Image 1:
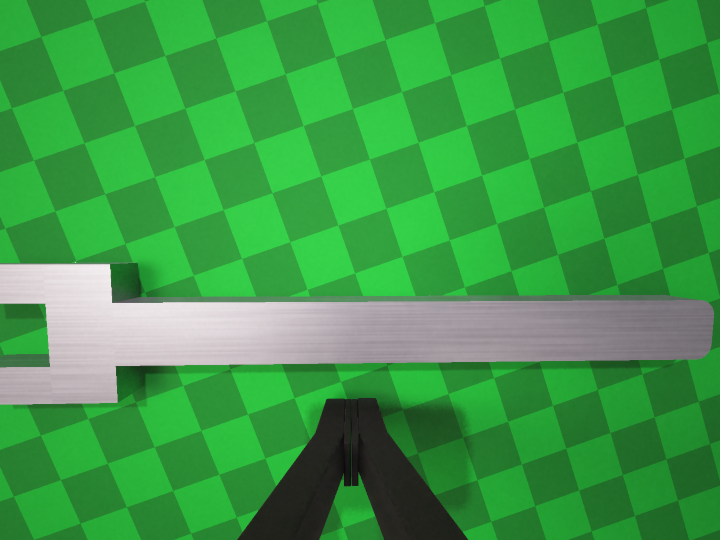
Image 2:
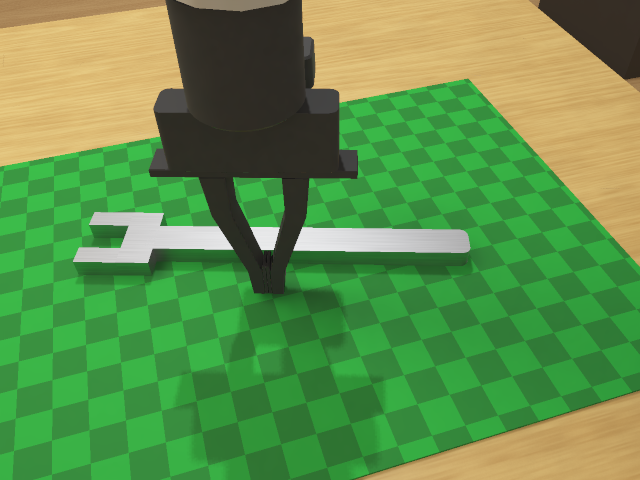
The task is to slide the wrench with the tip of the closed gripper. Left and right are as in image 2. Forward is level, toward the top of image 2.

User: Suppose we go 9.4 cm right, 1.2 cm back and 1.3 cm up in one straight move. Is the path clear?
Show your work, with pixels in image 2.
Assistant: Path of the gripper's tip: [269, 285] to [400, 284]
Height above the table: 0.5 cm to 1.9 cm
Nothing is in the way.
Answer: Yes
